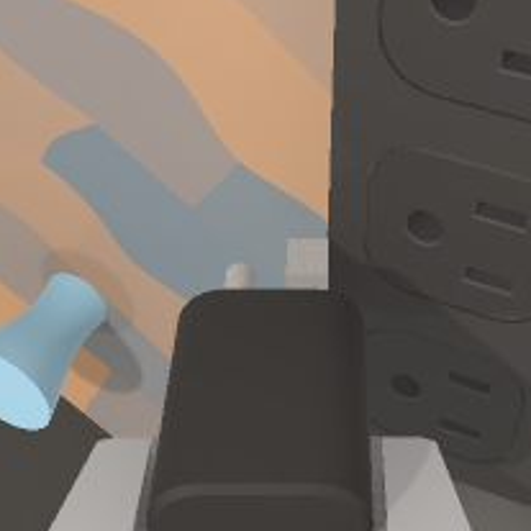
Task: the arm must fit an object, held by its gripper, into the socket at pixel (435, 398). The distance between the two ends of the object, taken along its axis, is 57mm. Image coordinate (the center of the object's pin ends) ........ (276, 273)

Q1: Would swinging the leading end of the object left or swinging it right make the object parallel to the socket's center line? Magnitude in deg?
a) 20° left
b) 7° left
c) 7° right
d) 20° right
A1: d
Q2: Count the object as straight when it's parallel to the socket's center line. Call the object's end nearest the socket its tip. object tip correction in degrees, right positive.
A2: 20
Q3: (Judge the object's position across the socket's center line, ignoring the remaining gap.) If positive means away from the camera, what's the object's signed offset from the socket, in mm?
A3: -12.4 mm
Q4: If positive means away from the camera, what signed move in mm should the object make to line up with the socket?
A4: +12.4 mm
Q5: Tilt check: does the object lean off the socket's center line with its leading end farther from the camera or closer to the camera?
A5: Farther
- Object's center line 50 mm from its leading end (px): (263, 506)
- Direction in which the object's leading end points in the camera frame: [0.00, -0.68, 0.73]
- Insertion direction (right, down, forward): [0.40, -0.69, 0.60]
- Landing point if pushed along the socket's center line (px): (287, 257)
